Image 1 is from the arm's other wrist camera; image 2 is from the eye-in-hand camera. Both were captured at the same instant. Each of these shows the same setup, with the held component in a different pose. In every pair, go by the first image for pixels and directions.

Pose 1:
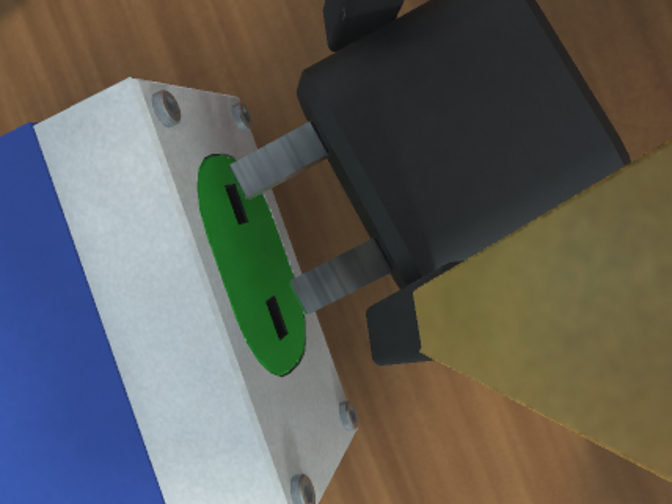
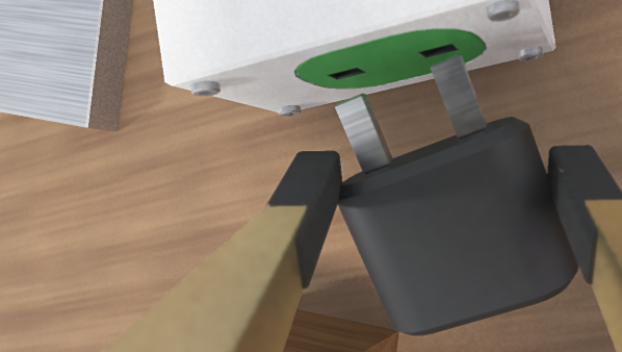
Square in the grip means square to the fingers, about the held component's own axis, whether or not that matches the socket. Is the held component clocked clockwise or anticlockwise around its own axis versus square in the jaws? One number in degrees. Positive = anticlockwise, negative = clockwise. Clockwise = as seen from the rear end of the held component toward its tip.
9
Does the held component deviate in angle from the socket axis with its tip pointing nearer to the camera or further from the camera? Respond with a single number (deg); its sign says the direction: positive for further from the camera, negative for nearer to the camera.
-18
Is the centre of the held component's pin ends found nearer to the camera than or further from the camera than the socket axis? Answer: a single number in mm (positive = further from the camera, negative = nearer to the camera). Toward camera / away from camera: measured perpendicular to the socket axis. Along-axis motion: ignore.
-7.1
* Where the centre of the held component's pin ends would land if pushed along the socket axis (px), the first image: (237, 250)
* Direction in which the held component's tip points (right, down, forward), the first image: [-0.88, 0.47, 0.10]

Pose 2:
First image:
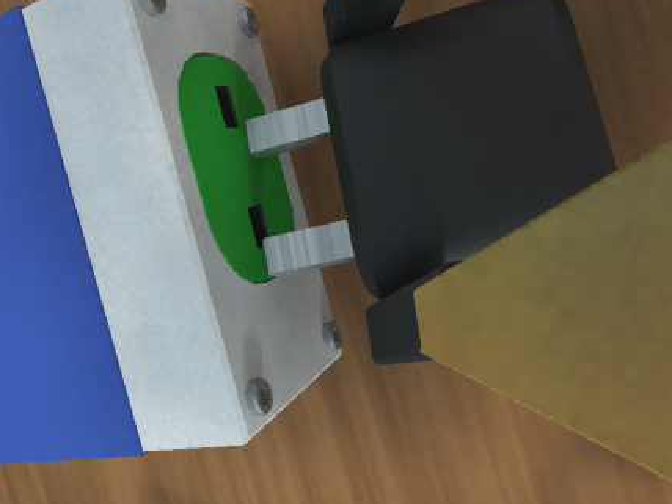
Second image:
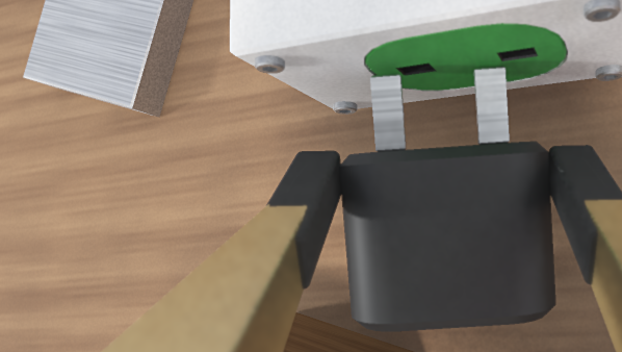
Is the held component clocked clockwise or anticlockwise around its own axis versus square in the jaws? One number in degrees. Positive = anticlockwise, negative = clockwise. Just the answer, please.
0
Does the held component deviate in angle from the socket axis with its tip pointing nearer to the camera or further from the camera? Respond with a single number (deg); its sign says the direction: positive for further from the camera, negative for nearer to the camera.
-11
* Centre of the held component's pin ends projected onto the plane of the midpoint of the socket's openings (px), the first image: (251, 200)
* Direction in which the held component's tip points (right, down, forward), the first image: [-0.92, 0.21, 0.33]

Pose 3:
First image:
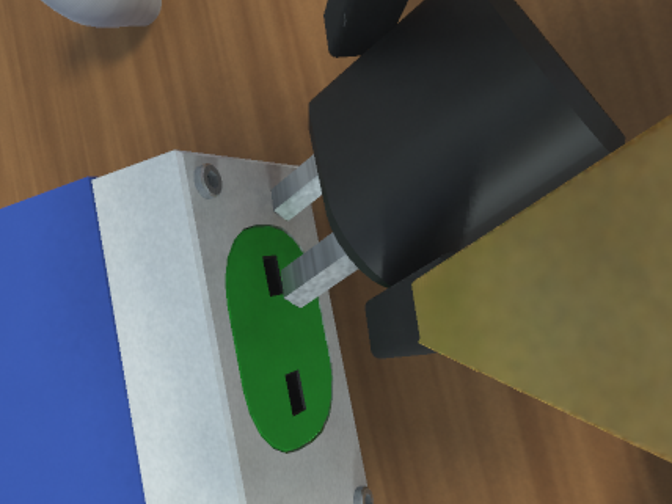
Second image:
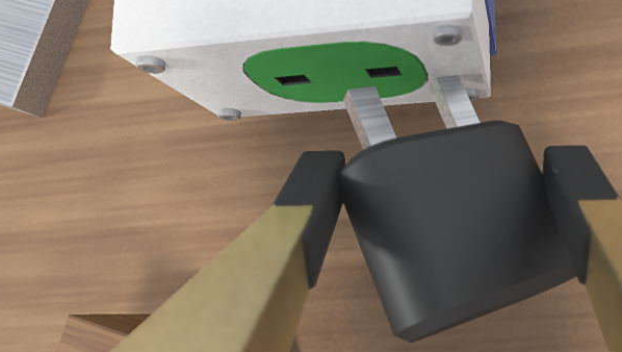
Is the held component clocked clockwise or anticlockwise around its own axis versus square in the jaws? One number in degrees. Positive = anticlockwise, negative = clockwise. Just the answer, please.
-27
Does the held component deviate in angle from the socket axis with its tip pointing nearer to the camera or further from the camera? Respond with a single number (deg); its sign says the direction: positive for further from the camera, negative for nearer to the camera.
1
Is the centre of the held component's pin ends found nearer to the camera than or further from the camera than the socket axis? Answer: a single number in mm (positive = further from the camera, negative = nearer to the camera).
-2.1
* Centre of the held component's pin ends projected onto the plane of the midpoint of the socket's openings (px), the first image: (262, 250)
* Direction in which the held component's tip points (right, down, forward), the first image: [-0.67, 0.55, 0.50]

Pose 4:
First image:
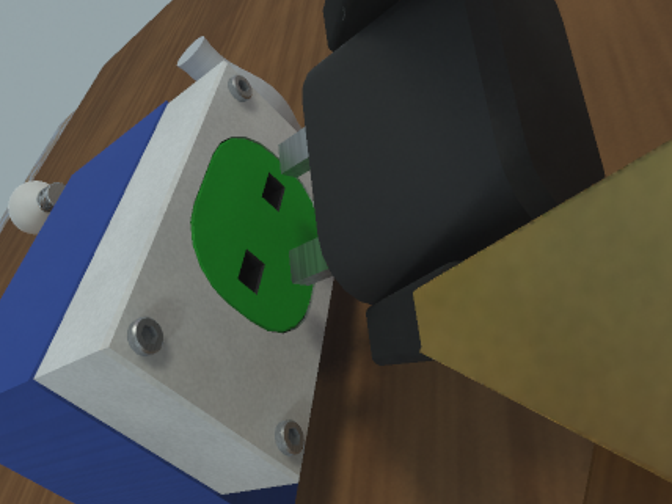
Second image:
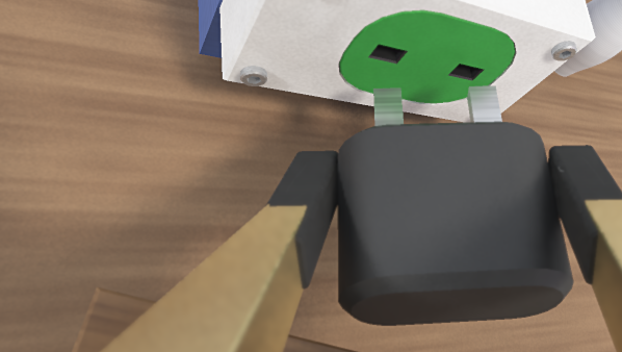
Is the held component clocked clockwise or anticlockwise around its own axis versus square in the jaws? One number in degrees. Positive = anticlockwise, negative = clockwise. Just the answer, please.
-5
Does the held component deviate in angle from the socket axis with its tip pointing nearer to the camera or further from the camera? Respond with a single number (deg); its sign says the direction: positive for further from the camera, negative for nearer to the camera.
11
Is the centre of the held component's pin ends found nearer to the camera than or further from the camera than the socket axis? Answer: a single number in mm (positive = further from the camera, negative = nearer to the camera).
0.1
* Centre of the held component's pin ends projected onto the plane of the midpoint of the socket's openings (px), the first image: (263, 228)
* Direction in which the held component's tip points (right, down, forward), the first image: [-0.54, 0.31, 0.78]

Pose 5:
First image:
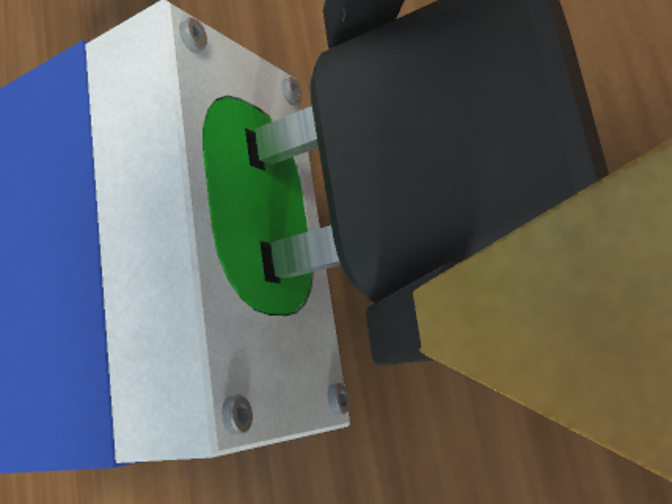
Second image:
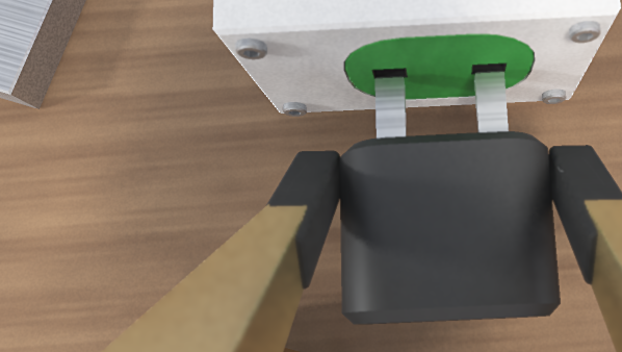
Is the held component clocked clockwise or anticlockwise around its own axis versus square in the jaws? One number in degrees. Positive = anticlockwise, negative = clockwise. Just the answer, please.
0
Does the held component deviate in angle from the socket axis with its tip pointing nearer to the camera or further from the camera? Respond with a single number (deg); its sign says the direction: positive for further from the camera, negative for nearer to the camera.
0
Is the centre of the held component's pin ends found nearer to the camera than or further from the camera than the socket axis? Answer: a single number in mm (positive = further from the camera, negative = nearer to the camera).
0.0
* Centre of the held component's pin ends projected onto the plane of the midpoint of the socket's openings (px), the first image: (262, 205)
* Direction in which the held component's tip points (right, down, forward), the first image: [-0.79, 0.24, 0.57]
